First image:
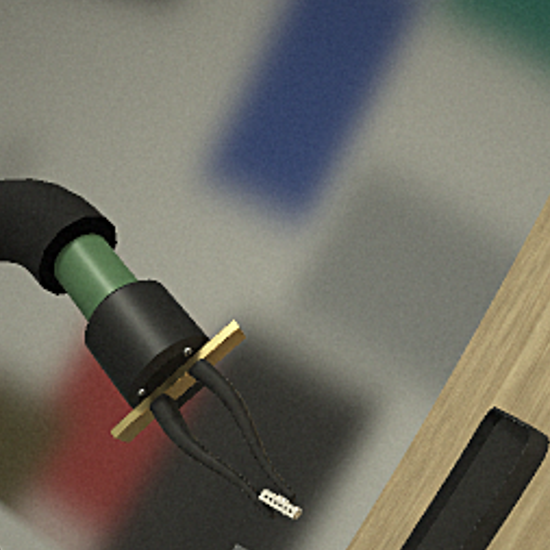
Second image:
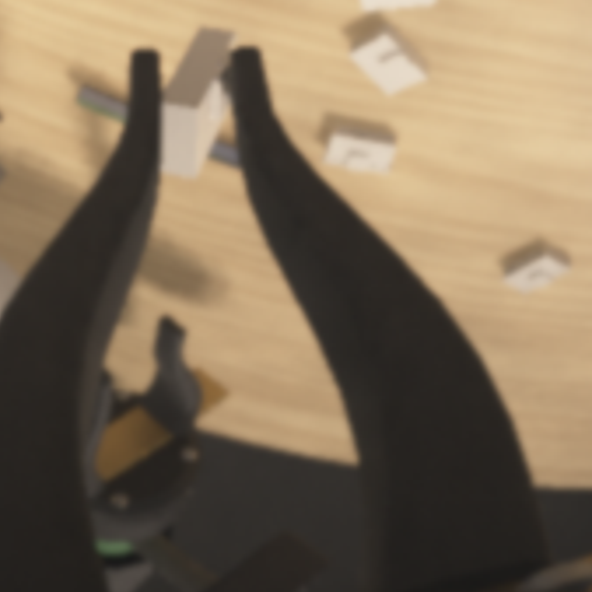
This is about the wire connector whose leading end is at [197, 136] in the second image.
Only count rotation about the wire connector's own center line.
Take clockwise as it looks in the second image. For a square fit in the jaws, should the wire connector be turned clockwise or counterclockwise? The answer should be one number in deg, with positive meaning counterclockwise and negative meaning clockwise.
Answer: 18.4

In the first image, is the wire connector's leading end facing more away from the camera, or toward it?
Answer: toward

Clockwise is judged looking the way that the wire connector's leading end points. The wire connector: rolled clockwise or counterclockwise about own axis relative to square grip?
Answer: clockwise

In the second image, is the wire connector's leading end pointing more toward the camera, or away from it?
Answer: away
